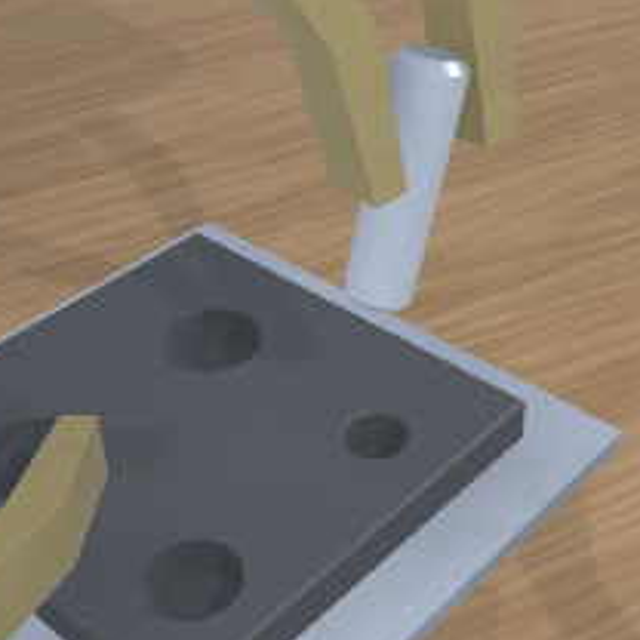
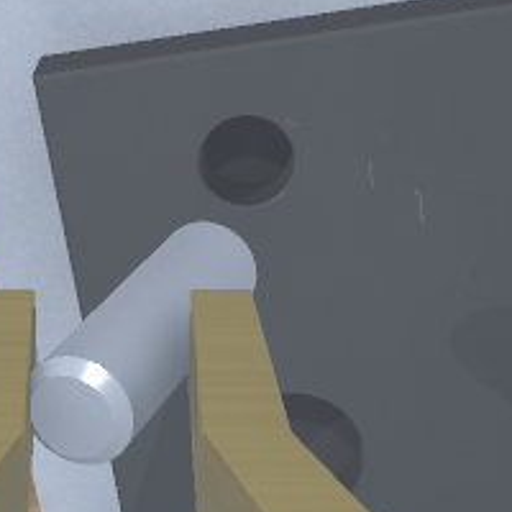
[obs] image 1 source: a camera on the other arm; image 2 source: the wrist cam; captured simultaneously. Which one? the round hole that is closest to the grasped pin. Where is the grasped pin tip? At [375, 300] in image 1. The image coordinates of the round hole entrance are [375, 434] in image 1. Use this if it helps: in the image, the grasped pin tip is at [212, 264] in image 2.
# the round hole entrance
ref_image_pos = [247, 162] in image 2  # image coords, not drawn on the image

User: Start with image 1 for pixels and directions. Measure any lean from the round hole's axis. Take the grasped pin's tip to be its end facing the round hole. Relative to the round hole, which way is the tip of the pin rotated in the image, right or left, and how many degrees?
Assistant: Left, 14 degrees

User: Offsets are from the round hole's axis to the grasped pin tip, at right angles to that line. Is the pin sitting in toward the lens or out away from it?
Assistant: out

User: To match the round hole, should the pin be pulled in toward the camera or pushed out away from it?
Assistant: Pulled in

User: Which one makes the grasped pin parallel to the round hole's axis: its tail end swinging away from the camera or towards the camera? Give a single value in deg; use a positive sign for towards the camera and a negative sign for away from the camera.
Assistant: +11

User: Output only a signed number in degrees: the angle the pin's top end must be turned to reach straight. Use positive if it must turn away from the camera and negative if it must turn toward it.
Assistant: -11
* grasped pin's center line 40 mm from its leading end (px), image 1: [432, 59]
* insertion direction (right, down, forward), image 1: [0.03, 0.71, 0.71]
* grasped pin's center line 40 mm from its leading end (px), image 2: [75, 413]
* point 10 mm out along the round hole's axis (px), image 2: [246, 189]
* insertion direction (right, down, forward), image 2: [0.09, -0.45, 0.89]
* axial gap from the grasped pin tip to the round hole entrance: 27 mm
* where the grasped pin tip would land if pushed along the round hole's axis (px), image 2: [218, 184]
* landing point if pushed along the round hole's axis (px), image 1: [379, 417]

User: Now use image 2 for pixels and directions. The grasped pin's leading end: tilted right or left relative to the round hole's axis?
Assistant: right

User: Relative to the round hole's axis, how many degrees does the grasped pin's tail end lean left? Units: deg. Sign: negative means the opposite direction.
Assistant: +18

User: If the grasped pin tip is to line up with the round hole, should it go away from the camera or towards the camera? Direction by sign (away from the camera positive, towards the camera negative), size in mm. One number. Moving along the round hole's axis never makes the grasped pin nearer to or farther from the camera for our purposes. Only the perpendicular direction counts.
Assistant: -3

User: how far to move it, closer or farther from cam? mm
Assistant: closer, 3 mm
